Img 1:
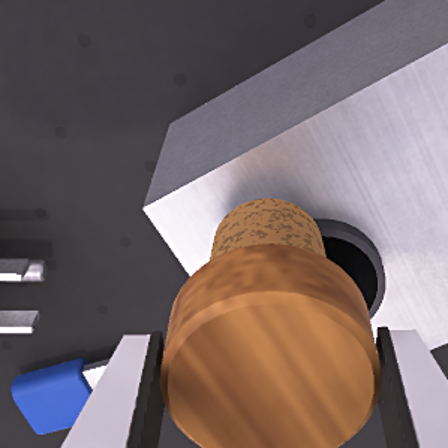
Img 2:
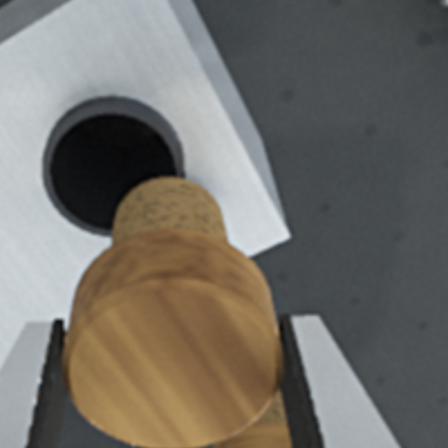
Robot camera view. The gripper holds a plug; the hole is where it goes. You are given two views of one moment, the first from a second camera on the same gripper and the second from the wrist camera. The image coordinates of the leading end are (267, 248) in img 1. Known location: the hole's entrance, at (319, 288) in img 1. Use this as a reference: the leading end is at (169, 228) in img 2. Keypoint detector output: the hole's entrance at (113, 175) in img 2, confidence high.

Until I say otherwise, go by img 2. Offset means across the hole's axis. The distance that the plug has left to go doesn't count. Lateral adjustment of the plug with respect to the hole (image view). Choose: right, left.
Left
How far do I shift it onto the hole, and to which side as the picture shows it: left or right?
9.0 mm to the left
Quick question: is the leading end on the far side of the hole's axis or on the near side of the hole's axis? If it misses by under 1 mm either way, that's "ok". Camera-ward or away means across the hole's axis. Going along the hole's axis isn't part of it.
Far side
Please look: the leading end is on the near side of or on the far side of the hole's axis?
Far side
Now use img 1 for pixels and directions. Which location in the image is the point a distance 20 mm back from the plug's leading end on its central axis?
(269, 318)
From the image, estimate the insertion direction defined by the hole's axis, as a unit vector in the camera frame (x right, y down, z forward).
[0.01, -0.56, 0.83]
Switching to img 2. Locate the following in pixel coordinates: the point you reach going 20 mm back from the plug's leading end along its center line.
(171, 301)
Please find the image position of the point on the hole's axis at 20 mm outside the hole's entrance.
(104, 241)
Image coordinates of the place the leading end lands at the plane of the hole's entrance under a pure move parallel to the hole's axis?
(169, 223)
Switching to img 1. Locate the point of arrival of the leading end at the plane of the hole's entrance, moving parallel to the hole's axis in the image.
(267, 244)
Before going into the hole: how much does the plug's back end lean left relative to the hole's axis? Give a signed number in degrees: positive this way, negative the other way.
0.0
